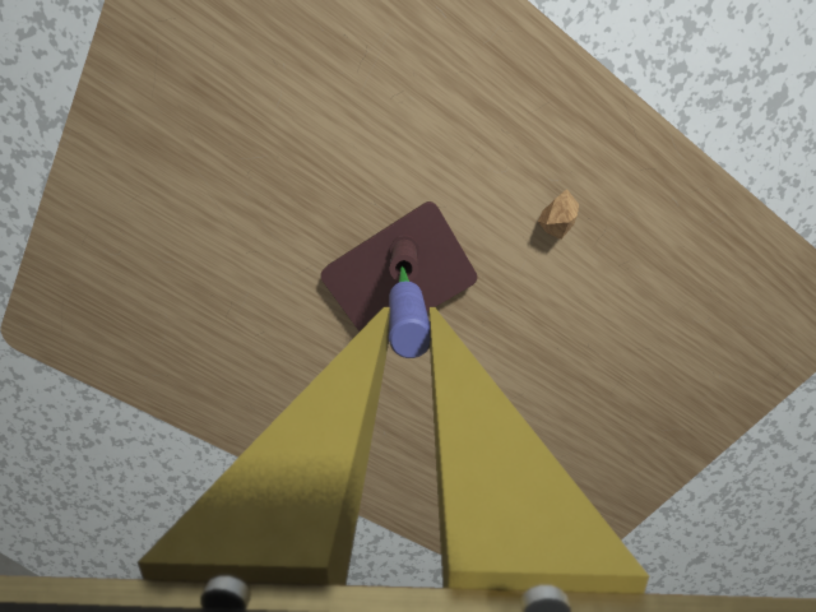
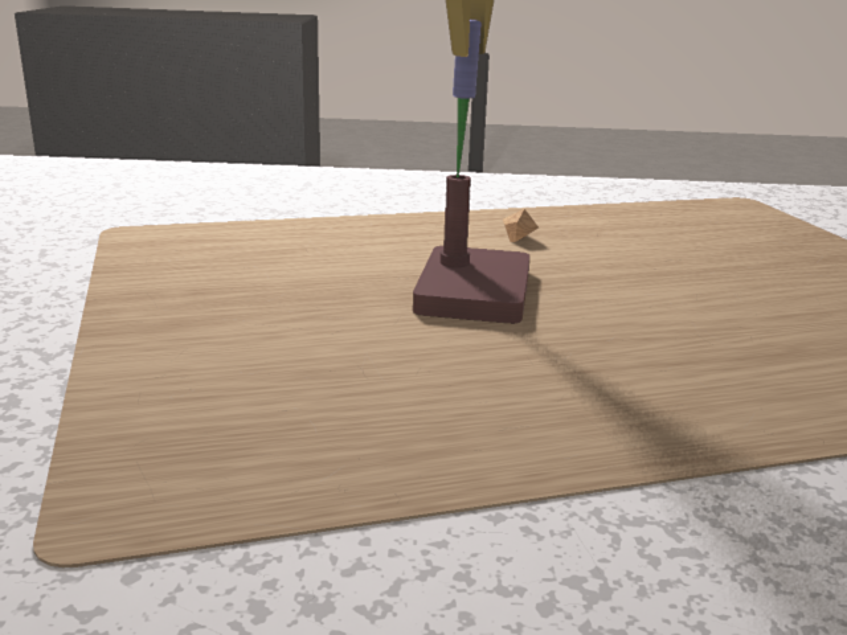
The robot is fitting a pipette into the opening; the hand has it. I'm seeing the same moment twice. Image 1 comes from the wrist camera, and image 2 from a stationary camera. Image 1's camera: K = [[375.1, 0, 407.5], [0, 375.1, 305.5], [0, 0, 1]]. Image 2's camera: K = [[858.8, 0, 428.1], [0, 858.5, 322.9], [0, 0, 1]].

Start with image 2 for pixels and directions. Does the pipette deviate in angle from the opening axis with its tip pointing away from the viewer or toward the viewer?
Toward
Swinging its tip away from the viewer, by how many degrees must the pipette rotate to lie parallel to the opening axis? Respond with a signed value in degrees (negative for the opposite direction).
1.8
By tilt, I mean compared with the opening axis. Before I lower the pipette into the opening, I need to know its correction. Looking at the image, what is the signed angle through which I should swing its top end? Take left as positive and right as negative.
1.5°
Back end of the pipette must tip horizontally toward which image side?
Left
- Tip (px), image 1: (402, 268)
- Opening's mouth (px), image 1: (403, 268)
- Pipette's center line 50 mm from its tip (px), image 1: (405, 295)
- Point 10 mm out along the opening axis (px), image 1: (403, 273)
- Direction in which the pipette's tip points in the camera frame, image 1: [-0.04, -0.34, 0.94]
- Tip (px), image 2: (457, 177)
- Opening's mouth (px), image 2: (458, 177)
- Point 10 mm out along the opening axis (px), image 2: (459, 162)
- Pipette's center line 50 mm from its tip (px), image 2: (463, 99)
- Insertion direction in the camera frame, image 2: [-0.03, 0.92, 0.40]
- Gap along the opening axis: 0.2 mm
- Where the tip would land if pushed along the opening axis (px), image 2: (457, 177)
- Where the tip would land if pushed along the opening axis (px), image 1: (402, 268)
